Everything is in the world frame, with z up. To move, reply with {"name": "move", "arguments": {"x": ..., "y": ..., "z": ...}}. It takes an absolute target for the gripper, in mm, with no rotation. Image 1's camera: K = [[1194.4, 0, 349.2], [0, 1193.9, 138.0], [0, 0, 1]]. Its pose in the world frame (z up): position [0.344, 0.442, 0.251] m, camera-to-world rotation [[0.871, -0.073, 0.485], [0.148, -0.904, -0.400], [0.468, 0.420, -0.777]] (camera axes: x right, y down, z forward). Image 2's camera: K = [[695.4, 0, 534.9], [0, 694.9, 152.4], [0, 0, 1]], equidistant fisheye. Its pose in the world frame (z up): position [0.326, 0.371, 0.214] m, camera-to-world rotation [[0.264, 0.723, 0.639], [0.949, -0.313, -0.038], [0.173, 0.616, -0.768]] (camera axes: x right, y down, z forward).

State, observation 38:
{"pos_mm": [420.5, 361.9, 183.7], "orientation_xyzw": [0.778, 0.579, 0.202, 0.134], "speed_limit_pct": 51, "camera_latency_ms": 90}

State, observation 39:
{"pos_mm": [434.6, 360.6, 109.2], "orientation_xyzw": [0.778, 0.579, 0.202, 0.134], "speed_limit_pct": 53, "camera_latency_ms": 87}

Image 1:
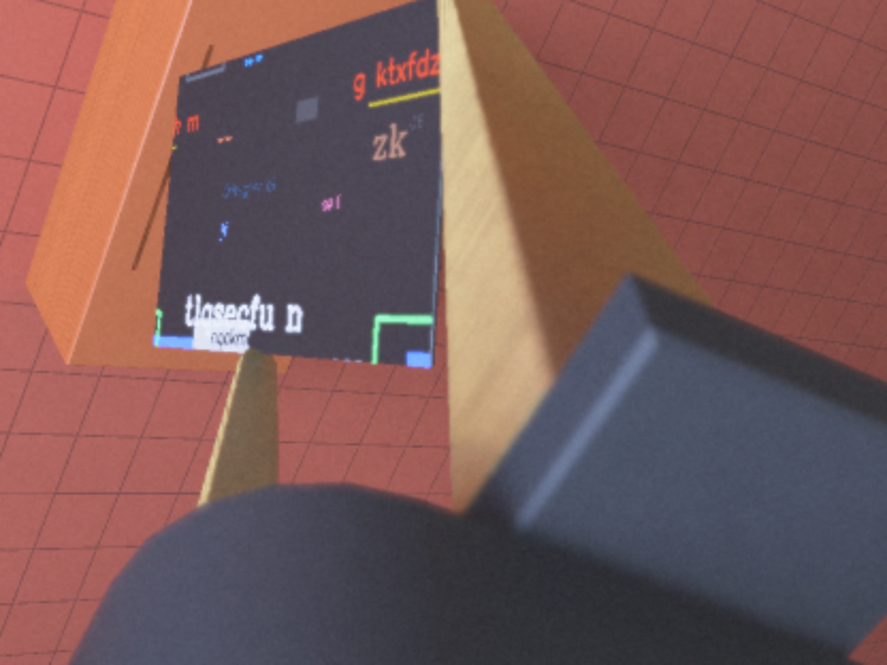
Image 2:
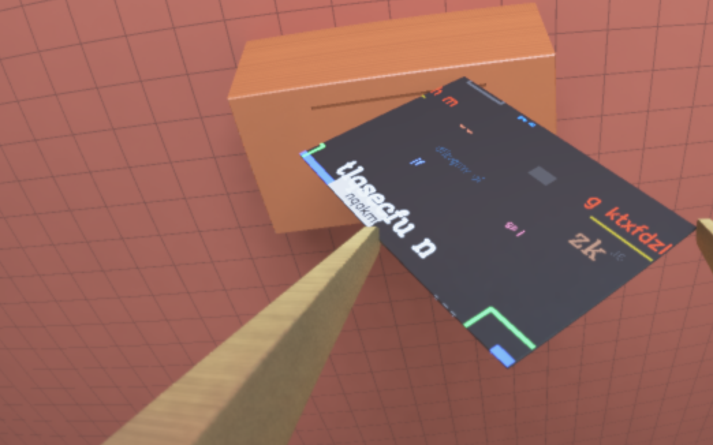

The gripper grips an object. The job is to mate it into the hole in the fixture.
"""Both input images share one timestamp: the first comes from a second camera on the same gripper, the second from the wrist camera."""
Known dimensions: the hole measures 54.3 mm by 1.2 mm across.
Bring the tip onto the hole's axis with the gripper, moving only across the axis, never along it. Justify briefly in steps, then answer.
Now at [434.6, 360.6, 109.2]
Move by [7.8, 0.7, 0.0]
x: 434.6 + 7.8 = 442.4
y: 360.6 + 0.7 = 361.3
z: 109.2 + 0.0 = 109.2
So: {"name": "move", "arguments": {"x": 442.4, "y": 361.3, "z": 109.2}}

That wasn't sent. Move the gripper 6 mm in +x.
{"name": "move", "arguments": {"x": 440.6, "y": 360.6, "z": 109.2}}

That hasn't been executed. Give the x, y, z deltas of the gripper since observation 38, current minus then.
[14.1, -1.3, -74.5]
